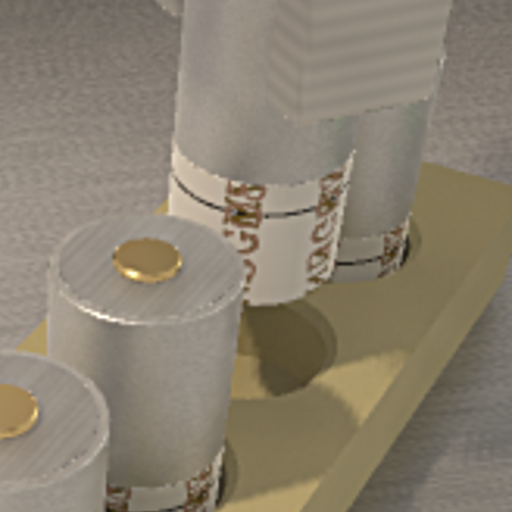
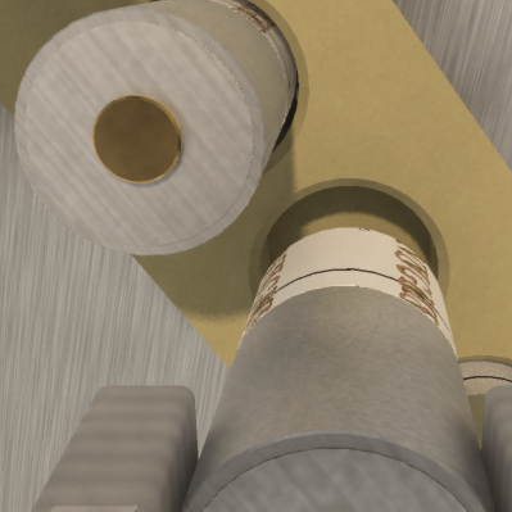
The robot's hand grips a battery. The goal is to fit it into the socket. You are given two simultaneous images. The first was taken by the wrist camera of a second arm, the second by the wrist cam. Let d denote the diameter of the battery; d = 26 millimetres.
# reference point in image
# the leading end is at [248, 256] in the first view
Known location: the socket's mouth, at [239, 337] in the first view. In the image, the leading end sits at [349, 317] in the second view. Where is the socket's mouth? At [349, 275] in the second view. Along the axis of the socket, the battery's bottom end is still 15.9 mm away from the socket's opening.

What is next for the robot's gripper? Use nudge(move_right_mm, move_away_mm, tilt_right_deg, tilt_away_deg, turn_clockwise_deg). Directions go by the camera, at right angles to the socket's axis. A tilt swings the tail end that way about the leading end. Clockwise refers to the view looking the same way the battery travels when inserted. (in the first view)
nudge(0.3, 0.1, 0, 2, 0)
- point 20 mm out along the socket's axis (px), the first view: [253, 233]
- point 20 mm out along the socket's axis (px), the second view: [348, 332]
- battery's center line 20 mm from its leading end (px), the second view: [345, 389]
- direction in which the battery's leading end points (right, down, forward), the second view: [0.03, -0.27, 0.96]
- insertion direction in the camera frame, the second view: [0.01, -0.29, 0.96]
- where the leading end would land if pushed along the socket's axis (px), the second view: [349, 274]
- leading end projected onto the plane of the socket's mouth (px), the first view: [237, 337]
